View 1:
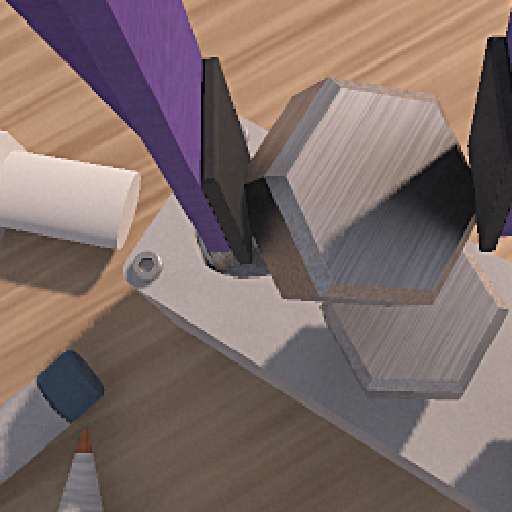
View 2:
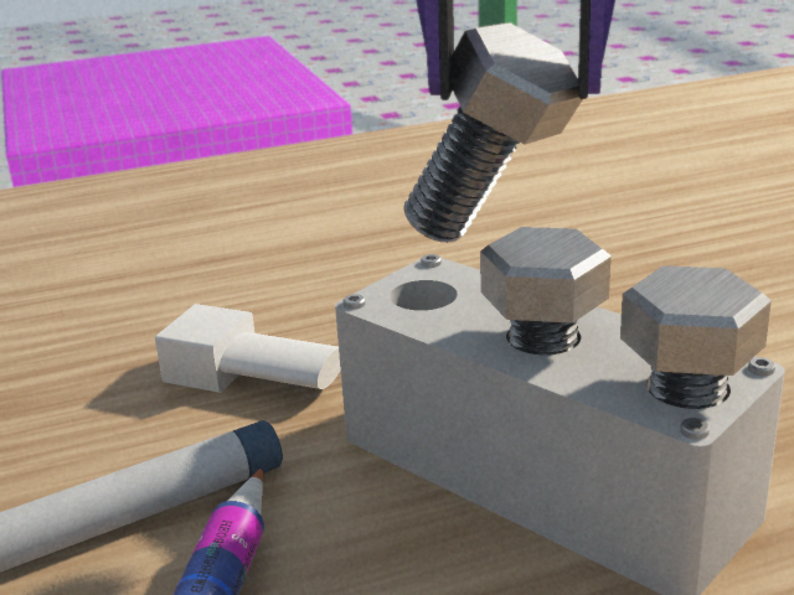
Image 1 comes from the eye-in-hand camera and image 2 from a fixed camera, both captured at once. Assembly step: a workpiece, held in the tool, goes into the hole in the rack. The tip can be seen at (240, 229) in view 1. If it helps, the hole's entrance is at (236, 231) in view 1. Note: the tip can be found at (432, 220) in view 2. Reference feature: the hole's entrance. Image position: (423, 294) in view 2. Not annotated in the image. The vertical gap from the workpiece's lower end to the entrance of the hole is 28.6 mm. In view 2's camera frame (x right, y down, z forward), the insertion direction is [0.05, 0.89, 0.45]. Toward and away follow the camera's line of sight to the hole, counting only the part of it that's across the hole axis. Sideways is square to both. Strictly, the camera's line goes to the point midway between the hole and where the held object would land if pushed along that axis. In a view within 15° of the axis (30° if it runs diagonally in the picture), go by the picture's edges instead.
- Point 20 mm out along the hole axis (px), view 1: (222, 204)
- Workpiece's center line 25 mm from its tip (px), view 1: (290, 215)
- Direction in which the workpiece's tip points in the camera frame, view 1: [-0.38, 0.16, 0.91]
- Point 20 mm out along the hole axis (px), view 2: (420, 236)
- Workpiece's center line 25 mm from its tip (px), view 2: (470, 156)
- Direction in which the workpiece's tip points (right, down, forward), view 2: [-0.40, 0.68, 0.61]
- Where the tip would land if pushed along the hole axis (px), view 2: (436, 307)
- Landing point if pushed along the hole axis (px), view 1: (258, 264)
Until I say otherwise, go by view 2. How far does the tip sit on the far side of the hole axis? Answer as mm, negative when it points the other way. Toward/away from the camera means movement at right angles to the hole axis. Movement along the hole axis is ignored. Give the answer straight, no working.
-9
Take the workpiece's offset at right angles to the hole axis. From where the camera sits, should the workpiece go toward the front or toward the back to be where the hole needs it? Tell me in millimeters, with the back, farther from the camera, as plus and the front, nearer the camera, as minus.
+9 mm
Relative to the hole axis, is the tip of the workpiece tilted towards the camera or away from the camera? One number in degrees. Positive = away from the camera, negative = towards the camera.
16
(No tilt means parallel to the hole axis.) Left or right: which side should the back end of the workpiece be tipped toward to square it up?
Left
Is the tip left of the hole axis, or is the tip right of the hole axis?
Right
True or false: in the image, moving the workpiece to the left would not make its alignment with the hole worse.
True
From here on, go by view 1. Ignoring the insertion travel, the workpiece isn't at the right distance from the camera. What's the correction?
Move it farther from the camera.
